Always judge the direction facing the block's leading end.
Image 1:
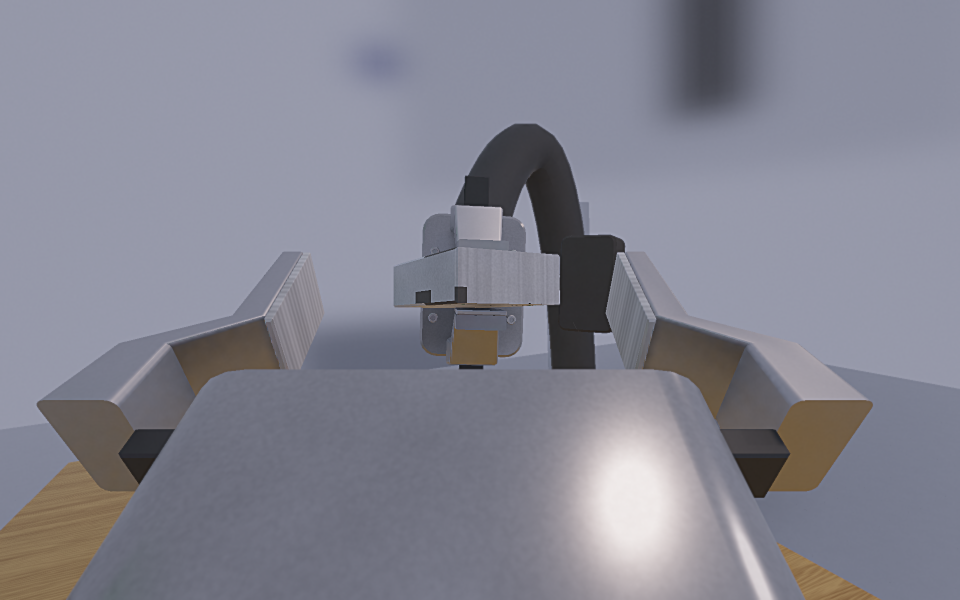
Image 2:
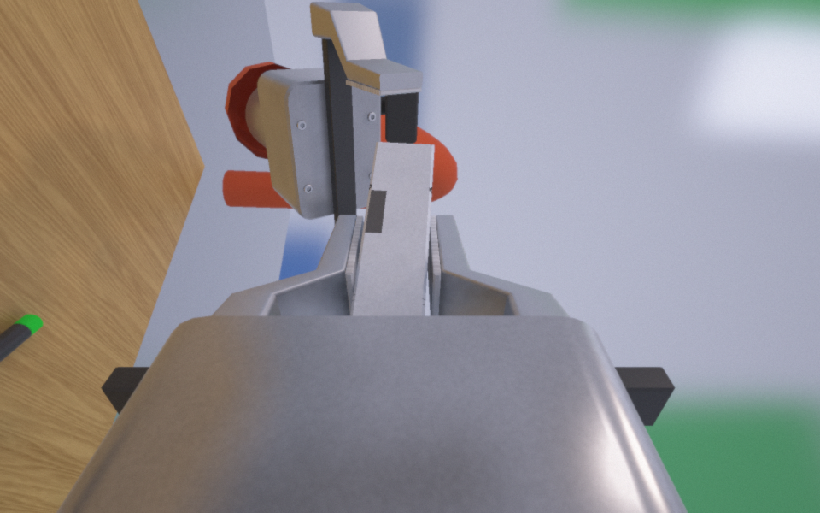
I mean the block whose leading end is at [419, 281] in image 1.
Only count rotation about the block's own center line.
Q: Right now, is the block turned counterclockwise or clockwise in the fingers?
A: Counterclockwise
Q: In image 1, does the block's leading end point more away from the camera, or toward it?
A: Toward
